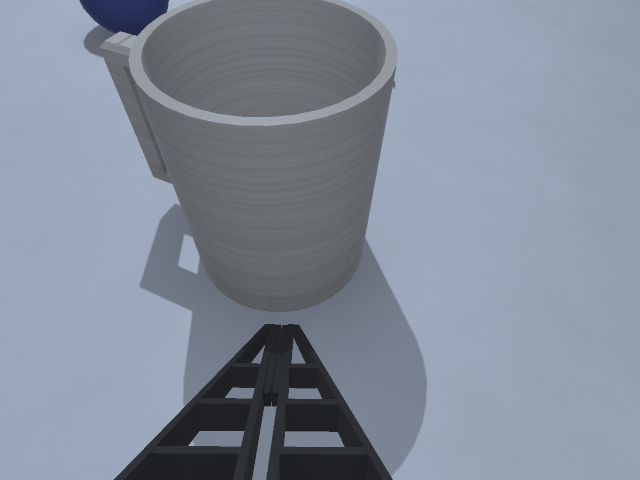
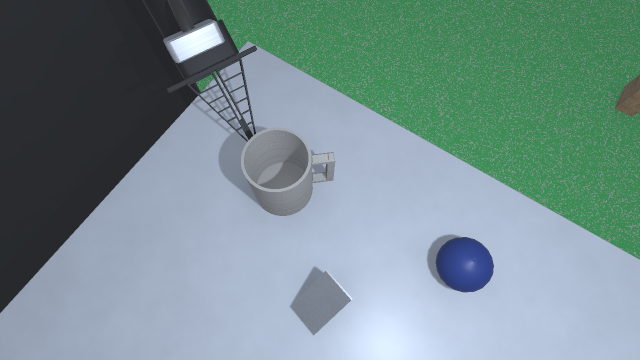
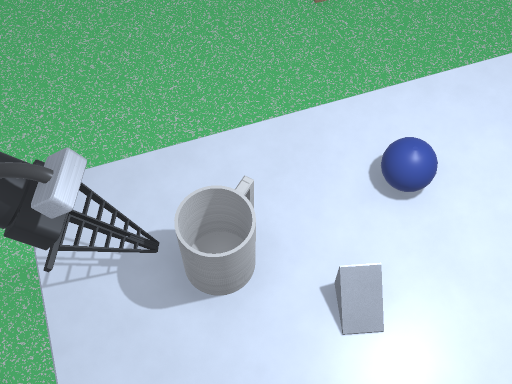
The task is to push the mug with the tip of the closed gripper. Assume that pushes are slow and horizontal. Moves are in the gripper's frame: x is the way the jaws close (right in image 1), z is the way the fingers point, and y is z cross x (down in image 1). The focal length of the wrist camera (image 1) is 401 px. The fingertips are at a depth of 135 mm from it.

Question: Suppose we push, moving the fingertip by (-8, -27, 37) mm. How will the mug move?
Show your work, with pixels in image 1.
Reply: The push goes from (282, 330) to (267, 224).
In image 1, it goes mostly up.
The center of mass is at (264, 173). Projected to the push's height, it's at (266, 185).
The push's line passes through the center of mass.
Pushing up, through the center of mass, slides it with almost no turn.
Answer: It slides along with almost no turn.

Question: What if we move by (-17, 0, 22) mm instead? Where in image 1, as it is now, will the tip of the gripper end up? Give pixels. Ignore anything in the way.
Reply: (242, 301)

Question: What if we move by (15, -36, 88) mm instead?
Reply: (323, 183)
